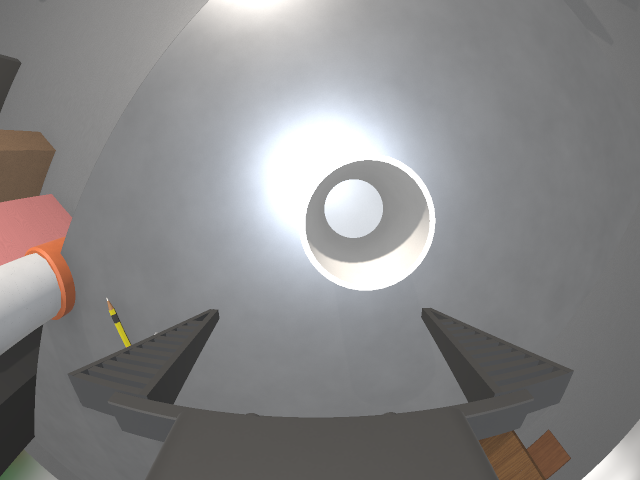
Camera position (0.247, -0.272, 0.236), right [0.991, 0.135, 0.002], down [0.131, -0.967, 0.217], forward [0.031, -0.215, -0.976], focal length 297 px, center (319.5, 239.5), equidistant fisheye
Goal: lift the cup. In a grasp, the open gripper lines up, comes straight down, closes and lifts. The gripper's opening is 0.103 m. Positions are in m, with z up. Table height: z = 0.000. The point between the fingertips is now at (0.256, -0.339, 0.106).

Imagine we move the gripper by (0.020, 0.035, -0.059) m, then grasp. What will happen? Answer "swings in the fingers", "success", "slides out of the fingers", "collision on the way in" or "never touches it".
success
